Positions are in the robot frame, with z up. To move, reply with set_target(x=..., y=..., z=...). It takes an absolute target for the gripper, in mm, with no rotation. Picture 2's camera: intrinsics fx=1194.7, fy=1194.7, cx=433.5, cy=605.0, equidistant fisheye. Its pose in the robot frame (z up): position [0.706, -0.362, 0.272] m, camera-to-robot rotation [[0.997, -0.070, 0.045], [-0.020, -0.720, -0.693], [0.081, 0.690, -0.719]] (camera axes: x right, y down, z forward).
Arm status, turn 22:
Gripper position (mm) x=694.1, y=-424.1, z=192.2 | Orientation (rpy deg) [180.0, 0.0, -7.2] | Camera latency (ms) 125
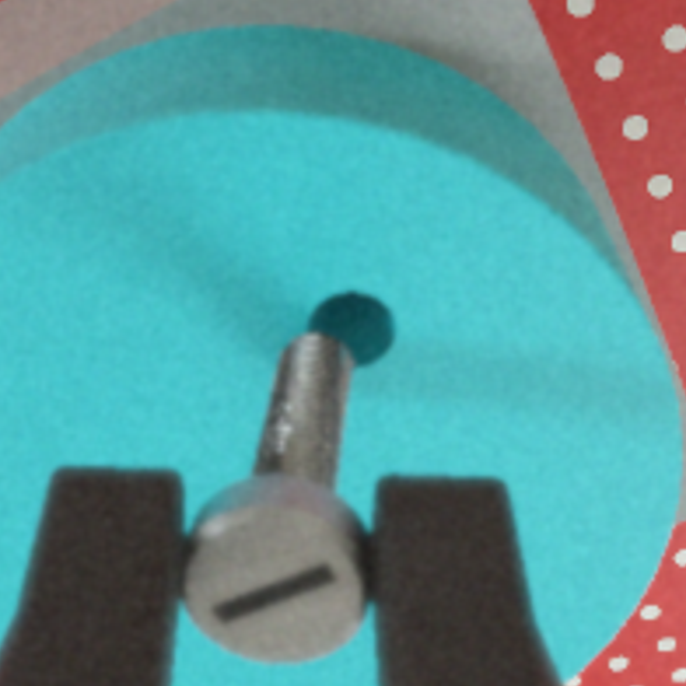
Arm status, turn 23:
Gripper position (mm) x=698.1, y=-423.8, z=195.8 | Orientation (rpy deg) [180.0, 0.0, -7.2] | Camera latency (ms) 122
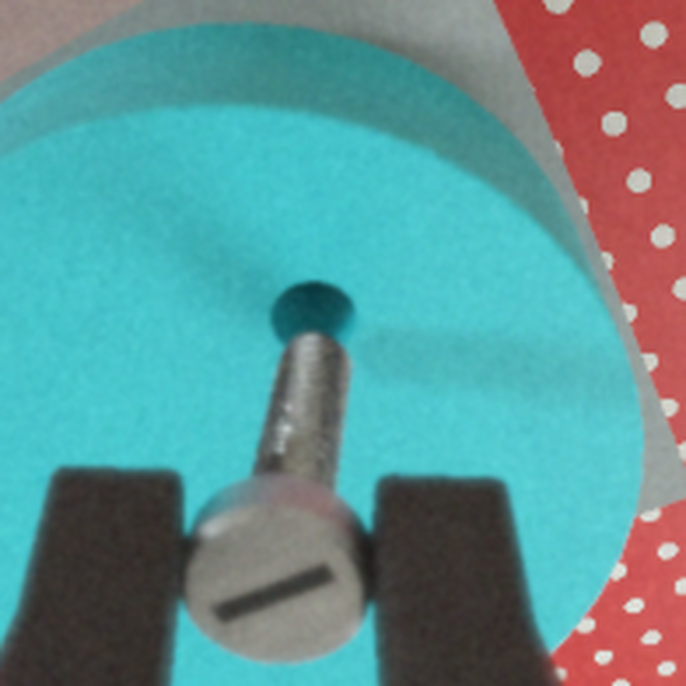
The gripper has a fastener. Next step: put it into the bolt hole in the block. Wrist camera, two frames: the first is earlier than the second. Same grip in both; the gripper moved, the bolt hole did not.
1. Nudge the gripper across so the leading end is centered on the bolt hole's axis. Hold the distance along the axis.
set_target(x=698.2, y=-420.6, z=195.8)
